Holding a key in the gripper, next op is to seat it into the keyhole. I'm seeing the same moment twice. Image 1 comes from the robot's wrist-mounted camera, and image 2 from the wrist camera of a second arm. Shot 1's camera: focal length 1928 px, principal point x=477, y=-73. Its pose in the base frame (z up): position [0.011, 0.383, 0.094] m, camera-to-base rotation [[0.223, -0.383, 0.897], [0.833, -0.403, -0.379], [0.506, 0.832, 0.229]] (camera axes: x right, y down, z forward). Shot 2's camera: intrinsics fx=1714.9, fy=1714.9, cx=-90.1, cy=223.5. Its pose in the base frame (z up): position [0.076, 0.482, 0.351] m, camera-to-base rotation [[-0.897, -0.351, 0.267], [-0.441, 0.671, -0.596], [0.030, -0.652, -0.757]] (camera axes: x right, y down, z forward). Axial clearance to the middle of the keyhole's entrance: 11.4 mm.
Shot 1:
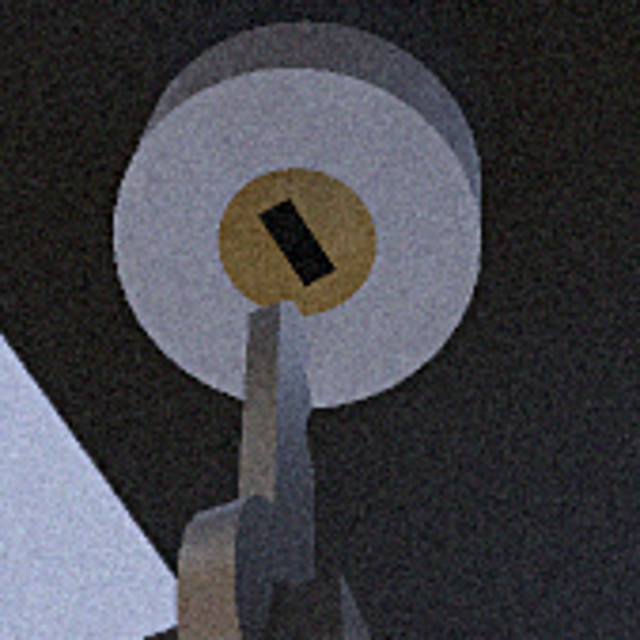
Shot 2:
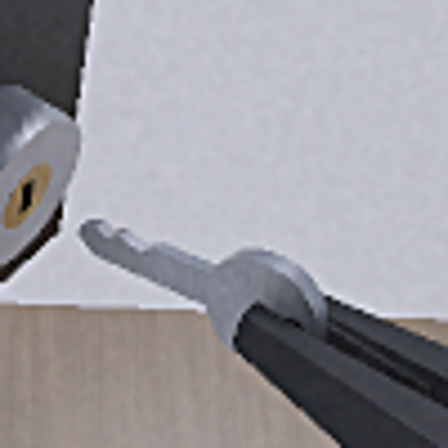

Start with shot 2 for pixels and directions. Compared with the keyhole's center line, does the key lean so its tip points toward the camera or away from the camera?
away
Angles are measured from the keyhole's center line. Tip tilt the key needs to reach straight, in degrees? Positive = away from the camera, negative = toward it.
-8°
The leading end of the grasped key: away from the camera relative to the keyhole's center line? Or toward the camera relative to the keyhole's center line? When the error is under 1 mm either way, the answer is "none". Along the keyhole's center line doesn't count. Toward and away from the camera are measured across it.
none
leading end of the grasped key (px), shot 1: x=283, y=316
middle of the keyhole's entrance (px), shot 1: x=297, y=242
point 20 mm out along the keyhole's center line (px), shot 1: x=271, y=365
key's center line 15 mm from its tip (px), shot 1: x=279, y=454
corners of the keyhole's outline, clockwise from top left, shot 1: x=257, y=215, x=289, y=197, x=336, y=269, x=305, y=286
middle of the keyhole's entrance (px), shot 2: x=27, y=195
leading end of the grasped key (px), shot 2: x=83, y=228
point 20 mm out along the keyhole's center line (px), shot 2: x=125, y=259
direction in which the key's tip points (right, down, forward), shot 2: [-0.76, -0.36, 0.53]
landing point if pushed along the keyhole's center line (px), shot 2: x=28, y=192
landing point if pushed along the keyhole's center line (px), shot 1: x=297, y=250
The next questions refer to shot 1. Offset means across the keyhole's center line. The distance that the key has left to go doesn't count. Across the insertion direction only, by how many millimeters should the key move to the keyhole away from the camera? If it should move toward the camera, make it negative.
-0.6 mm
